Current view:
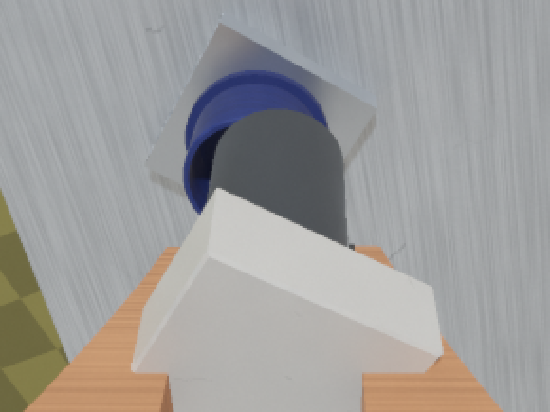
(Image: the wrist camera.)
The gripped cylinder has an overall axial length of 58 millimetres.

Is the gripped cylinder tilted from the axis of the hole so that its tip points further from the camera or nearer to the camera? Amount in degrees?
nearer, 6°
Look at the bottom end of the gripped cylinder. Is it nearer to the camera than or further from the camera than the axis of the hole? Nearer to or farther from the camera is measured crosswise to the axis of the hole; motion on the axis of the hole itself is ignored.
nearer
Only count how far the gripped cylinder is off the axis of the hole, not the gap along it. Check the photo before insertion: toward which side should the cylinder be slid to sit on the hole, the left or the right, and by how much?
The left, 5 mm
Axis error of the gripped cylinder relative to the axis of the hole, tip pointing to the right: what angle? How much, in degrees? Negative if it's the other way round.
-2
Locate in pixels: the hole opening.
(250, 180)
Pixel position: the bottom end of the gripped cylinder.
(279, 161)
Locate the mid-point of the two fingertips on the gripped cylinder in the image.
(273, 257)
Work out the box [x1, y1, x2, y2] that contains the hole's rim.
[188, 123, 312, 234]
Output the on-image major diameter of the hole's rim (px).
125 px
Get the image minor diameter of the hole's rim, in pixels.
110 px
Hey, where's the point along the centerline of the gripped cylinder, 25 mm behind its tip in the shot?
(274, 241)
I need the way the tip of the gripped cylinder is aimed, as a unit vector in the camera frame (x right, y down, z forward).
[0.02, -0.59, 0.80]
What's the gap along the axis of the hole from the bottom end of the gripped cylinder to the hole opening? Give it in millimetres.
8 mm
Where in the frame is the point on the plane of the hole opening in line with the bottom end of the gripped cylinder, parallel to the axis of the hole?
(281, 142)
